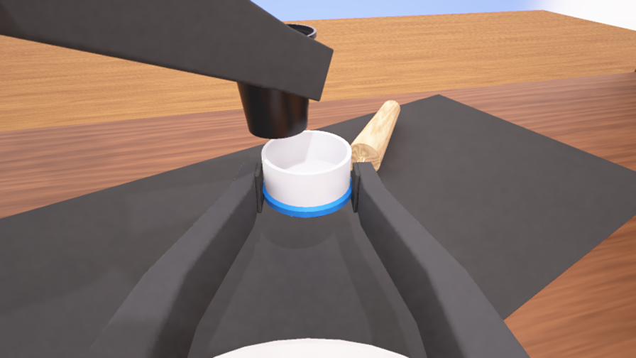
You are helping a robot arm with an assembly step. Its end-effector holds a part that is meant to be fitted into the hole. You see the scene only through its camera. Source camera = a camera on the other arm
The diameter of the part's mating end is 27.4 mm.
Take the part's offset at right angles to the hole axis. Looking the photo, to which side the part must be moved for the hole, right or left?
Right
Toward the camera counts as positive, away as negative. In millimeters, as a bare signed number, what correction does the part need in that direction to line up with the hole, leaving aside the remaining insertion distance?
3.2
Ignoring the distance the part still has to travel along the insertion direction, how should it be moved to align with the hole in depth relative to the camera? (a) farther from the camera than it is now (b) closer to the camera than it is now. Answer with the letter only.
b
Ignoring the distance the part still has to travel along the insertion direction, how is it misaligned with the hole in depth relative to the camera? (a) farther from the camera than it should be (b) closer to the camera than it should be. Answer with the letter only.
a
